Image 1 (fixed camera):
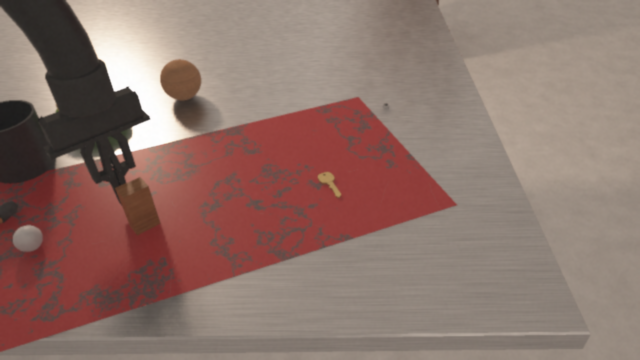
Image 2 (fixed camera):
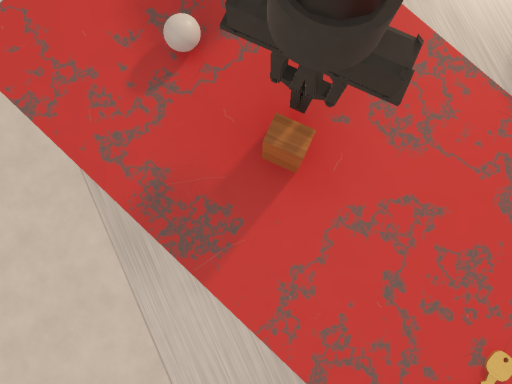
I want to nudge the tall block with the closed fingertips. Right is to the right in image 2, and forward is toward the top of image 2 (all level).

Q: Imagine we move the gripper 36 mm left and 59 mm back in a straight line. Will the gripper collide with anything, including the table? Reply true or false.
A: true
